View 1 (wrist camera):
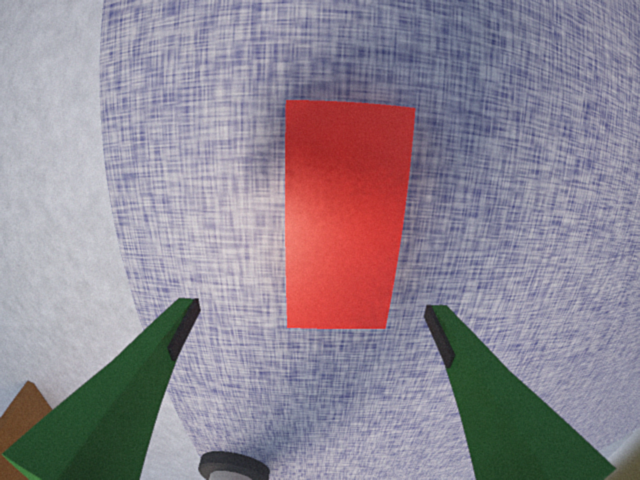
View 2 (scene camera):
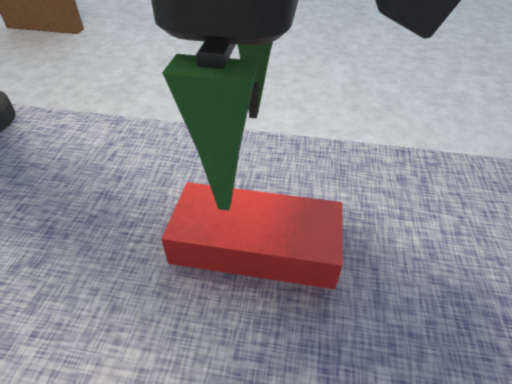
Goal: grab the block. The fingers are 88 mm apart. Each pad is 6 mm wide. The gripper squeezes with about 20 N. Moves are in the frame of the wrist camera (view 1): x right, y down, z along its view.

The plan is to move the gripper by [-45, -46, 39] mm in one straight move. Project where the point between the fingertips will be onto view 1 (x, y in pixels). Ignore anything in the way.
[225, 201]

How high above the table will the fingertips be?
22 mm

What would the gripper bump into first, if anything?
The block

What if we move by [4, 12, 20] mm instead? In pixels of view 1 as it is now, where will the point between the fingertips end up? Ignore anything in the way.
[322, 325]

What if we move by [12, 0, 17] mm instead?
[341, 301]

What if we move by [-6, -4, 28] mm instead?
[299, 287]

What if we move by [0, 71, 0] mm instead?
[313, 459]

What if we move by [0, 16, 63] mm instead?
[315, 313]

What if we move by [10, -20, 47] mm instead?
[333, 251]

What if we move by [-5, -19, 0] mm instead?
[299, 261]

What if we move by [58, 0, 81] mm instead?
[404, 280]
